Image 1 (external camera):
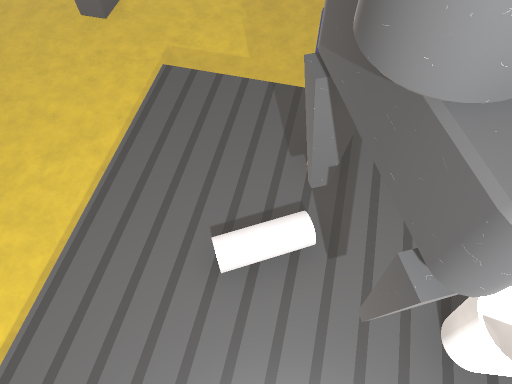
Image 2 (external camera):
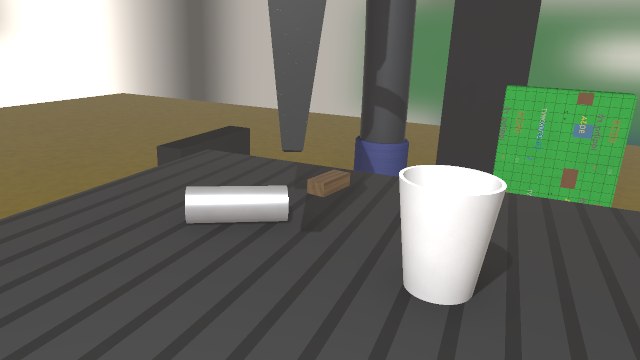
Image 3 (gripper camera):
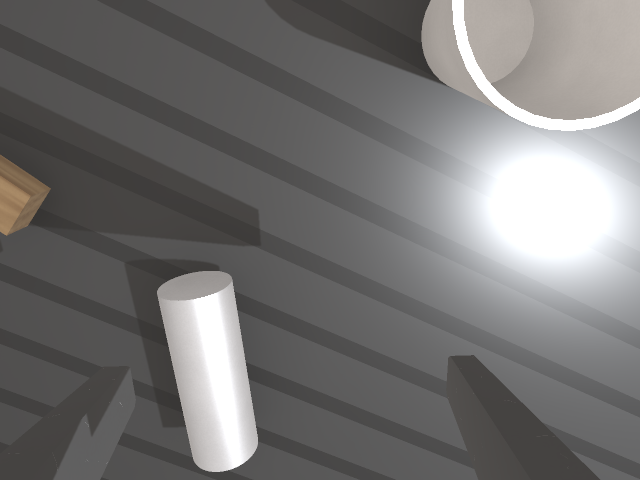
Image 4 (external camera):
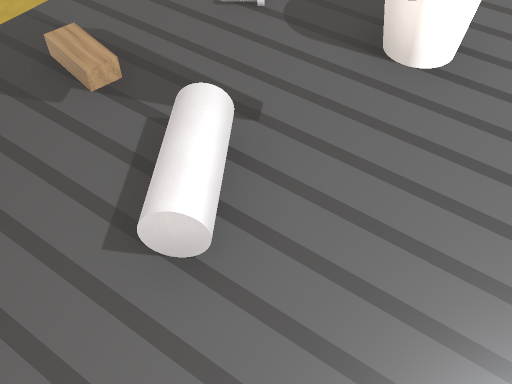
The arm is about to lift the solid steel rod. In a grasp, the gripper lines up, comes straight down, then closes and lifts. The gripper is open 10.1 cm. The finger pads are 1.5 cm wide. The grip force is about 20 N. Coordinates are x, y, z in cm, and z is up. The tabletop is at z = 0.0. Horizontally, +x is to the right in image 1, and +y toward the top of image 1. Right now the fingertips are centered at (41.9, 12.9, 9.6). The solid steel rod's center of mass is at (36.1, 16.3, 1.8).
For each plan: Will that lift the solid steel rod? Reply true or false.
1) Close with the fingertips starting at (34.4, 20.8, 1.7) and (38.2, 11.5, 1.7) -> true
